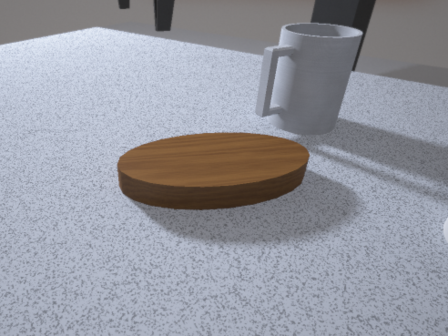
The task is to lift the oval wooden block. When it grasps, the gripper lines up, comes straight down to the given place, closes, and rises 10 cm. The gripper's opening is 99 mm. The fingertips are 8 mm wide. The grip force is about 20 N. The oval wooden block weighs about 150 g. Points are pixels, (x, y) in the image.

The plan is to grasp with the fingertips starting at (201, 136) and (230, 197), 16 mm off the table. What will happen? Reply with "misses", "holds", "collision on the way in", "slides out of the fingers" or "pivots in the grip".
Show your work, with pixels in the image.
Way in: clear.
The fingers overlap it by 6 mm from their tips.
Width at the pads: 85 mm
Once gripped, the pads press on it head-on.
Weight: about 150 g
Center of mass: (214, 166), 2 mm horizontally from the middle of where it's gripped
The pads can hold that.
Answer: holds
